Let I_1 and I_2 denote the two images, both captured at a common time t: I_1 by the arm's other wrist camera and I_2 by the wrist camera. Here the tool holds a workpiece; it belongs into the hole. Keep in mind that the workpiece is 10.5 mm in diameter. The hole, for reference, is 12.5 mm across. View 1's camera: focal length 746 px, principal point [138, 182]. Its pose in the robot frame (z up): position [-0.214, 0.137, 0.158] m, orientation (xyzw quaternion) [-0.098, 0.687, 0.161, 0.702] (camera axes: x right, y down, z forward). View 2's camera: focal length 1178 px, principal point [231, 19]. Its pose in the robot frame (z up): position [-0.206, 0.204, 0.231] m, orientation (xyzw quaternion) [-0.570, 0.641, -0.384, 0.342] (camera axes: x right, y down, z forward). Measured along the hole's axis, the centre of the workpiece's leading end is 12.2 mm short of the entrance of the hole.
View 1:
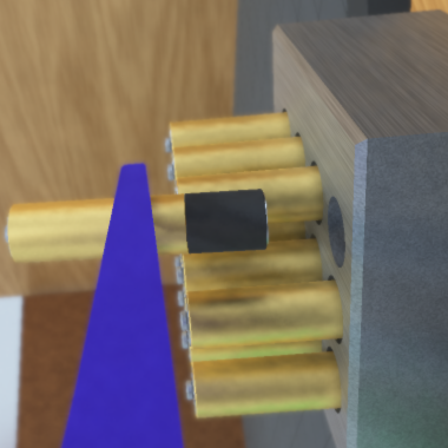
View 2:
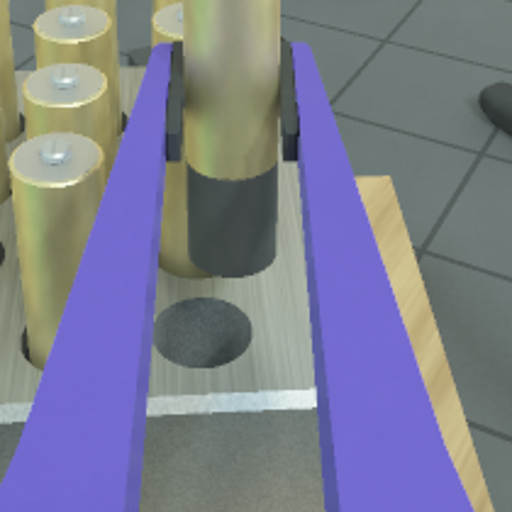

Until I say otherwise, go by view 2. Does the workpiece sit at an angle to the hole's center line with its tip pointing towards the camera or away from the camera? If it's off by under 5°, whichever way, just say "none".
none

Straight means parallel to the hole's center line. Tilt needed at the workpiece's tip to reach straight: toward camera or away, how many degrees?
Away, 3°

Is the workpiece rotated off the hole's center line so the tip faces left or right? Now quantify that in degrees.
0°

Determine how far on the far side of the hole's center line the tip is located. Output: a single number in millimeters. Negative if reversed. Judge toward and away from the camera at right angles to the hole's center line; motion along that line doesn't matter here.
0.0
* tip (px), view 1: [265, 218]
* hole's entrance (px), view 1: [336, 231]
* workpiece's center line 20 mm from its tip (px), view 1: [149, 225]
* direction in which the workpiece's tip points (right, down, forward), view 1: [0.99, -0.06, -0.09]
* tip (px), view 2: [232, 253]
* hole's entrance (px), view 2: [202, 331]
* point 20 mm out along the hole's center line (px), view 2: [200, 200]
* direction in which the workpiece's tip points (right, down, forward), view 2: [0.00, 0.91, 0.43]
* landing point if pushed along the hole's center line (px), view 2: [232, 331]
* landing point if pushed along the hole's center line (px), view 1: [336, 213]
